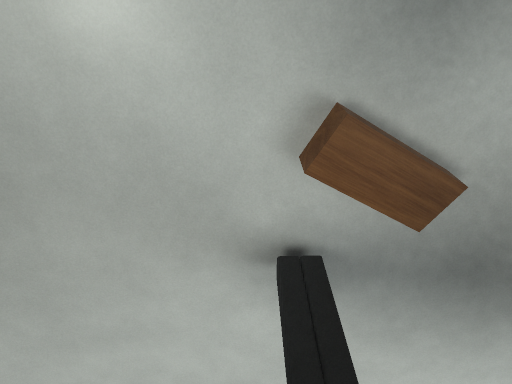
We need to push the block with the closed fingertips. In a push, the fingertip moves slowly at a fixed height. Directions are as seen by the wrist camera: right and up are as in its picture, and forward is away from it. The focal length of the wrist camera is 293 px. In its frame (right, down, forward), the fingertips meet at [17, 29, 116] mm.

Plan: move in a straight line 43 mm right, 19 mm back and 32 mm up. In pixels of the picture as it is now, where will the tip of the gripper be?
[435, 182]

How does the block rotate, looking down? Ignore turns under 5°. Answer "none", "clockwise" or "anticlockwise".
anticlockwise
